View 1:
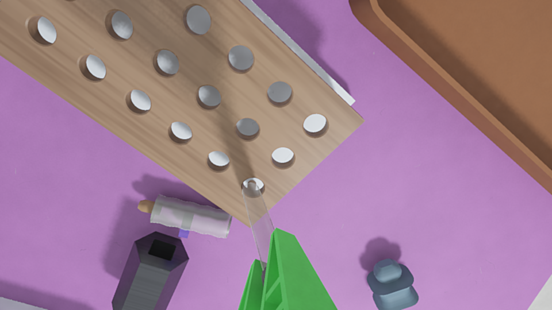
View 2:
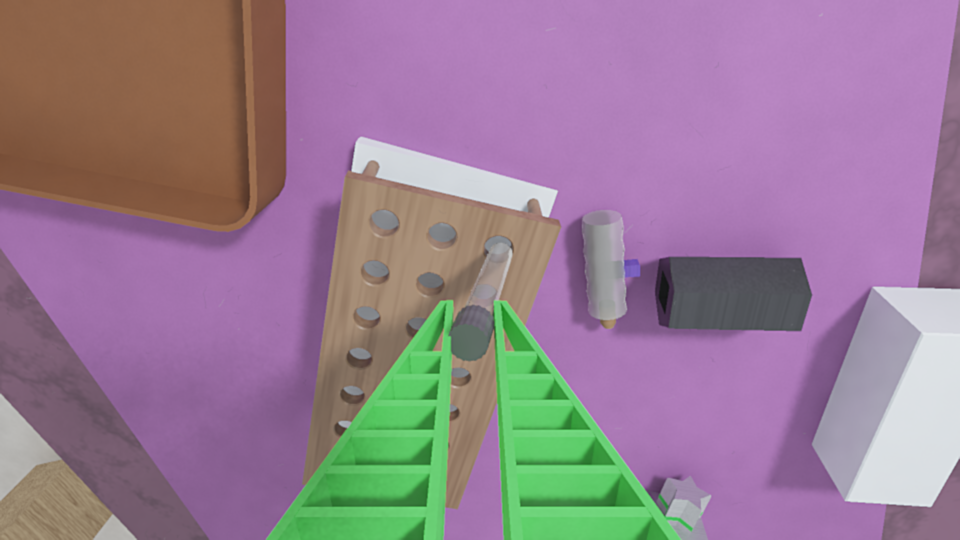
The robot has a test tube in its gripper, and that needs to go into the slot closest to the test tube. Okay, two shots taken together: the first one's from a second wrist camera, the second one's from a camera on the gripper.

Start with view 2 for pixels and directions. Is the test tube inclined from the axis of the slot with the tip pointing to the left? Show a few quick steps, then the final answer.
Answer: Tip at (501, 252)
50 mm back along its center line: (477, 315)
If it were straight, that would be at (509, 341)
The difference has a component of 28.7 px to the left
At about 3.77 px/mm, that's 28.7 / 3.77 = 7.6 mm
Its rear end leans asin(7.6 / 50) = 9° that way, so its tip points to the right
So: no
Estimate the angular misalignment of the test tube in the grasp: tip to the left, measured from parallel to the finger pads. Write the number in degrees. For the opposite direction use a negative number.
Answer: -10
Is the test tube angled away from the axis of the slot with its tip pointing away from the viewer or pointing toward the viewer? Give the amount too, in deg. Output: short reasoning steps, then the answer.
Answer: Tip at (501, 252)
50 mm back along its center line: (477, 315)
If it were straight, that would be at (509, 341)
The difference has a component of 26.0 px toward the viewer
At about 3.06 px/mm, that's 26.0 / 3.06 = 8.5 mm
Its rear end leans asin(8.5 / 50) = 10° that way, so its tip points away from the viewer
So: 10 degrees away
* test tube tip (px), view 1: (250, 190)
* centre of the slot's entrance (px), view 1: (253, 187)
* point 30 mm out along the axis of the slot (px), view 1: (248, 231)
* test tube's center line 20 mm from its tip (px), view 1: (258, 213)
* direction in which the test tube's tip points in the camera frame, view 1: [-0.21, -0.35, 0.91]
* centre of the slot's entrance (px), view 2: (498, 249)
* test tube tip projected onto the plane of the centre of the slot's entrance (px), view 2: (500, 251)
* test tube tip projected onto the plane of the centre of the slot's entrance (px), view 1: (250, 188)
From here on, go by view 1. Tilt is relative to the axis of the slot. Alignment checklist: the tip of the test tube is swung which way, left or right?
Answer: left
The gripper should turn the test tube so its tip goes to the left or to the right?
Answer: So the tip goes to the right.
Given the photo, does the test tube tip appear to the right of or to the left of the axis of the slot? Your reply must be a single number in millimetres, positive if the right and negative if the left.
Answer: -1.1
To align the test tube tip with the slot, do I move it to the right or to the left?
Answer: right
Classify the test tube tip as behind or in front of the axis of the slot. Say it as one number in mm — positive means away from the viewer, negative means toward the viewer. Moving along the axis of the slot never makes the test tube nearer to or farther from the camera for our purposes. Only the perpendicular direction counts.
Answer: 0.6
